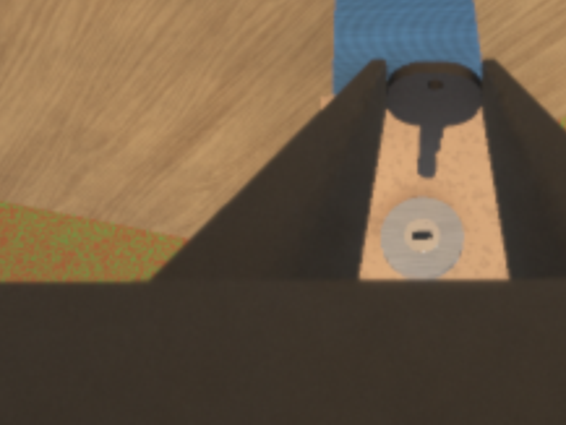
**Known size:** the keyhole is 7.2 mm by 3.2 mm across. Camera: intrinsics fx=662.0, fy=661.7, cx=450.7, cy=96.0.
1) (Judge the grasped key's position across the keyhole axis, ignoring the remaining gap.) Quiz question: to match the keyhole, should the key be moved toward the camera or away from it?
Toward it
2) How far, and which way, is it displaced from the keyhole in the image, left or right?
2 mm right
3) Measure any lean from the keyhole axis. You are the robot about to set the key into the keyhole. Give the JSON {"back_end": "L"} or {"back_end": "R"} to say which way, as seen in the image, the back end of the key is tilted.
{"back_end": "R"}
